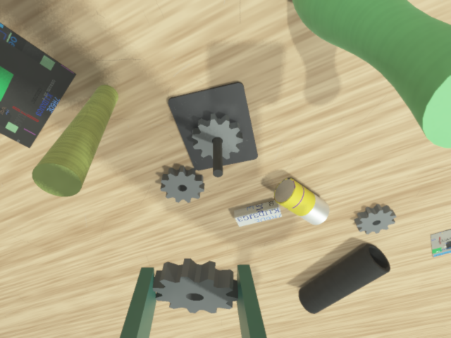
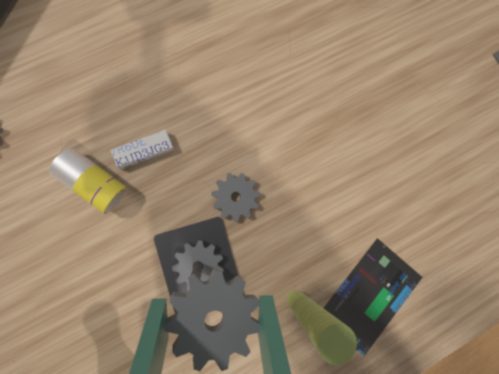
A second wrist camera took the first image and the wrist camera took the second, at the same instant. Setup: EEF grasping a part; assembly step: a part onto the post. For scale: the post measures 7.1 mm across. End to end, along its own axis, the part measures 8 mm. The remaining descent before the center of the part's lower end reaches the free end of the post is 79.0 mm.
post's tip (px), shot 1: (217, 173)
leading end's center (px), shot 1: (197, 279)
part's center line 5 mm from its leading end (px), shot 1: (195, 289)
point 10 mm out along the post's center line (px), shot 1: (218, 183)
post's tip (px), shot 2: (195, 276)
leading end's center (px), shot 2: (212, 315)
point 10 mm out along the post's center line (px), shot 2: (195, 279)
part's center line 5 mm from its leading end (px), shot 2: (213, 318)
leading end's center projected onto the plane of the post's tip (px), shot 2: (212, 277)
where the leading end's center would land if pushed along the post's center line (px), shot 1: (202, 172)

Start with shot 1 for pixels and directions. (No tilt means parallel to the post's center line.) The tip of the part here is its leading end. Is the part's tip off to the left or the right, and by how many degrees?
The right, 5°

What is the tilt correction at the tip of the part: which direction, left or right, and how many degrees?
Left, 5°

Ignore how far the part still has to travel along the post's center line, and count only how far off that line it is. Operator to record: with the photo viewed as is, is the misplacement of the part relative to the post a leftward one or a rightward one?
Leftward

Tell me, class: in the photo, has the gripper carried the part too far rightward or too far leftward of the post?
It has carried it too far leftward.

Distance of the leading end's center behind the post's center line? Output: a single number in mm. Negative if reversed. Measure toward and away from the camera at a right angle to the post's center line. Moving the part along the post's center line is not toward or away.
-1.2

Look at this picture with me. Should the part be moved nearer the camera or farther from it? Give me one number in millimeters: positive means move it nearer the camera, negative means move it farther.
-1.2 mm
